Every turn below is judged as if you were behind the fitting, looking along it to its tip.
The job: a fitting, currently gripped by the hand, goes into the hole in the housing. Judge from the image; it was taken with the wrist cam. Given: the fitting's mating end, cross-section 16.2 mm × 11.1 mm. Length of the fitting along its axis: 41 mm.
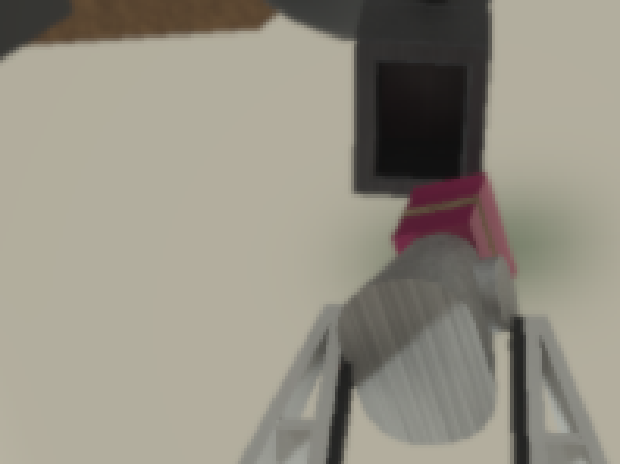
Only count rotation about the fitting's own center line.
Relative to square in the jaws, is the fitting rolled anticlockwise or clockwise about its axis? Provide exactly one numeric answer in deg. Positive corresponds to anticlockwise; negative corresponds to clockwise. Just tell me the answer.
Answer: +19
